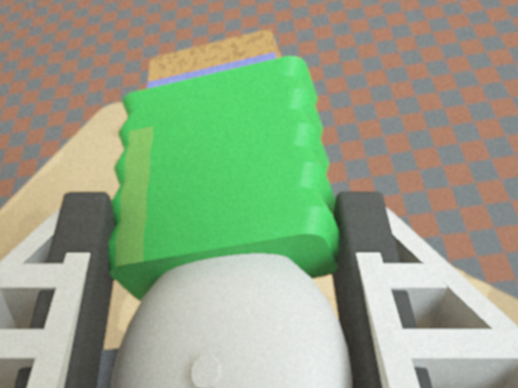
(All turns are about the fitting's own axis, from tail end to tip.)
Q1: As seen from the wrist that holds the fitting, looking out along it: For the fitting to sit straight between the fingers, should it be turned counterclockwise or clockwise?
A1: clockwise
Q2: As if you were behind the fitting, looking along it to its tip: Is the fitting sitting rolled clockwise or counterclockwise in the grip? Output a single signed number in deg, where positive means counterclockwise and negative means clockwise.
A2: 18
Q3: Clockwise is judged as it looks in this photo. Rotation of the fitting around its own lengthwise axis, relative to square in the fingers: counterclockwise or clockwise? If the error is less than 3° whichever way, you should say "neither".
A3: counterclockwise
